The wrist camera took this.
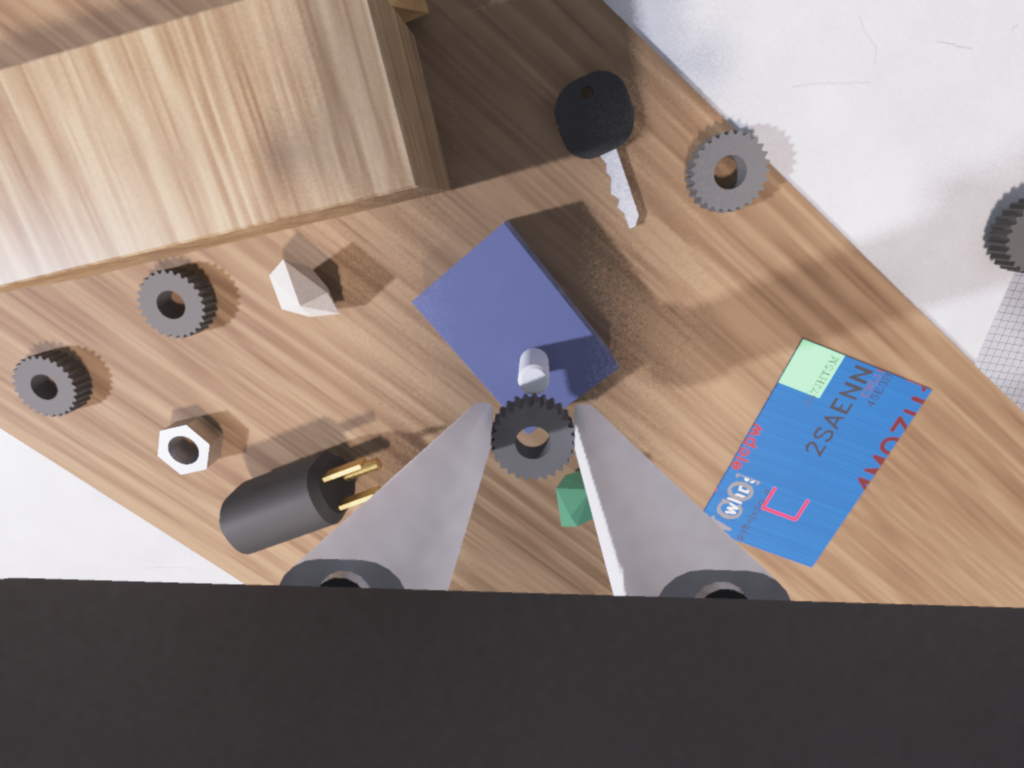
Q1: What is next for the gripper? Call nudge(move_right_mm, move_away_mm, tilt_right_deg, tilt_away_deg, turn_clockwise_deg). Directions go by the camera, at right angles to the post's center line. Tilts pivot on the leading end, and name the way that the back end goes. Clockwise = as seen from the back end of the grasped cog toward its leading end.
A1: nudge(0.1, -15.5, -1, -1, 0)
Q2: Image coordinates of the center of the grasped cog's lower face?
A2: [532, 431]
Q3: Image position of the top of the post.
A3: [533, 380]
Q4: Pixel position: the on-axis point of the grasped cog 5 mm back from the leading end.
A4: [532, 438]
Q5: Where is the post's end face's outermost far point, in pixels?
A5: [533, 392]
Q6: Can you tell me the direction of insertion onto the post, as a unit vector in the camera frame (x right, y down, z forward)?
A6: [0.04, -0.32, 0.95]
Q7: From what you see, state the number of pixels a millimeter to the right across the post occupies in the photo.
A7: 3.3
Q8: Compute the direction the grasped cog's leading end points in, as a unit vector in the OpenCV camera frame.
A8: [0.02, -0.33, 0.94]
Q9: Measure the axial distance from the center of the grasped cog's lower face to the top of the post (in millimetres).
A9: 2.3
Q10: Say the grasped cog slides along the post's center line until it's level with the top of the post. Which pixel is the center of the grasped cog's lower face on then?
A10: [532, 428]
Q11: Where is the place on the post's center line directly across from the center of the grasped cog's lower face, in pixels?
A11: [533, 383]
